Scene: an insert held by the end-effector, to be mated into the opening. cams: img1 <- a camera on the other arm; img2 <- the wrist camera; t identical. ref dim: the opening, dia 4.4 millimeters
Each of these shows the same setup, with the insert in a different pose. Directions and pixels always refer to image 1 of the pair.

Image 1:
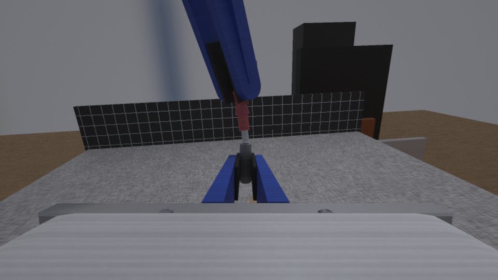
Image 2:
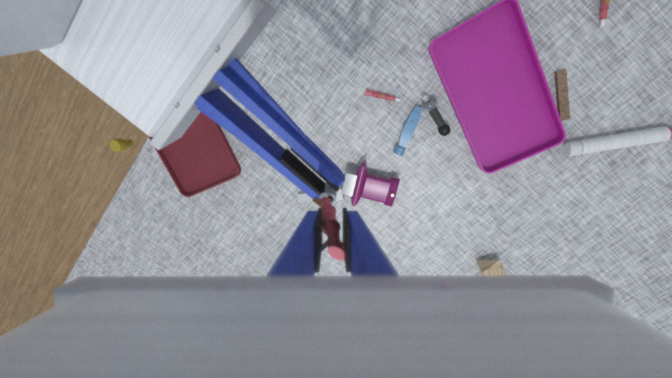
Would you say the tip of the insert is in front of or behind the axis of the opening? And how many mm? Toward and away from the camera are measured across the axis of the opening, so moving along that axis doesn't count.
In front, 3.9 mm
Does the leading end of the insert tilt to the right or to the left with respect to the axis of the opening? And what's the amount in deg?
Right, 7 degrees
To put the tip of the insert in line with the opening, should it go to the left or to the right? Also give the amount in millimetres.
Left, 0.1 mm
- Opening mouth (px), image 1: (245, 143)
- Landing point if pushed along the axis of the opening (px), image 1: (245, 144)

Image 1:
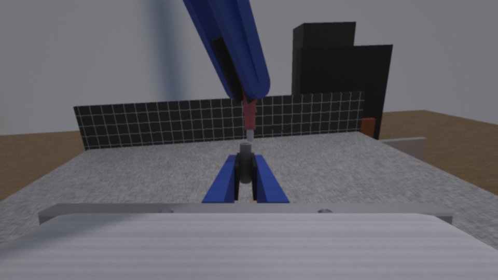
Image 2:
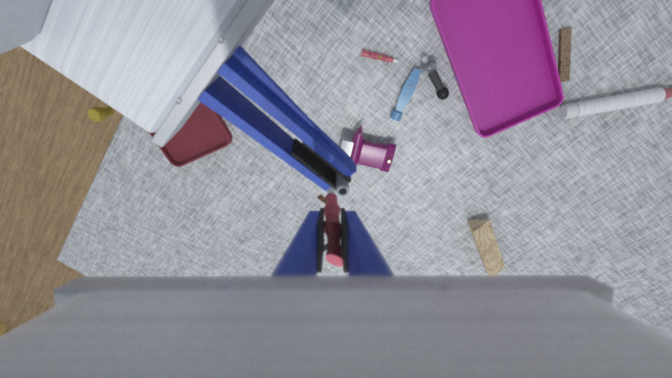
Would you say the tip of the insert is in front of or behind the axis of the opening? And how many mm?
In front, 6.2 mm
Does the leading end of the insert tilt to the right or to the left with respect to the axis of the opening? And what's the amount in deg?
Right, 2 degrees
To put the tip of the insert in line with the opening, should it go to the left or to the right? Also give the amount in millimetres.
Left, 2.7 mm
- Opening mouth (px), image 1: (245, 143)
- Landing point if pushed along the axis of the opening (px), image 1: (250, 144)

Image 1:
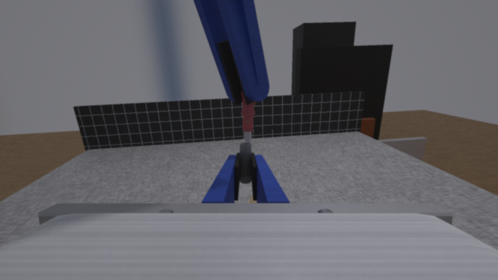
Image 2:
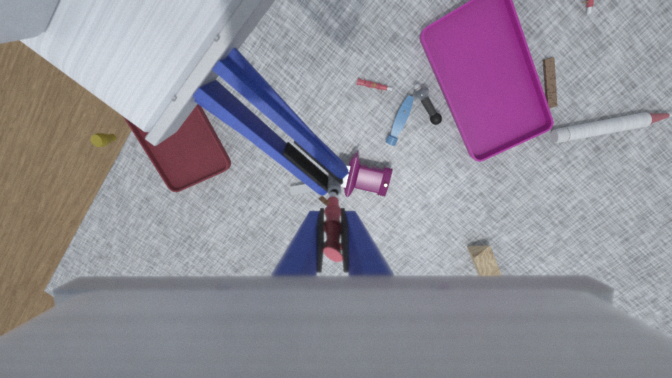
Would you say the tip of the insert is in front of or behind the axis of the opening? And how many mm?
Behind, 0.1 mm
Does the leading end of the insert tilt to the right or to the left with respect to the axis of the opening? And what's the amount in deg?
0 degrees
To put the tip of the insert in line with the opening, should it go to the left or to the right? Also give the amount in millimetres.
Left, 1.4 mm
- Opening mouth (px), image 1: (245, 143)
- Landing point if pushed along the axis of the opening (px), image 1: (247, 143)

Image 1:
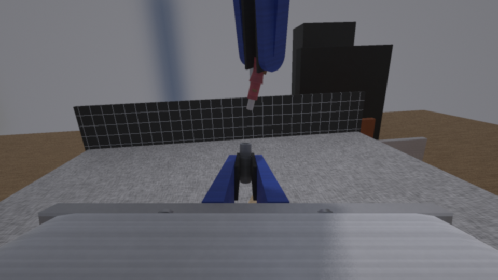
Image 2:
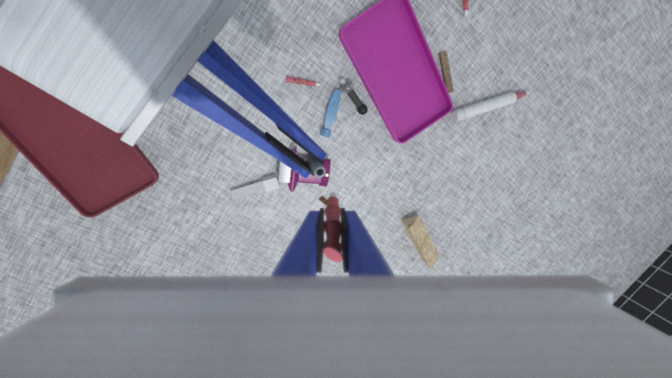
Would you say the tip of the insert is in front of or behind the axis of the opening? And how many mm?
Behind, 3.7 mm
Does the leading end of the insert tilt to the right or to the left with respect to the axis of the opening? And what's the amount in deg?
Left, 13 degrees
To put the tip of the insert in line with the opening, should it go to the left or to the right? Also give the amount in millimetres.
Left, 2.3 mm
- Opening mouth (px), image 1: (245, 143)
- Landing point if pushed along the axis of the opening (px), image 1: (249, 142)
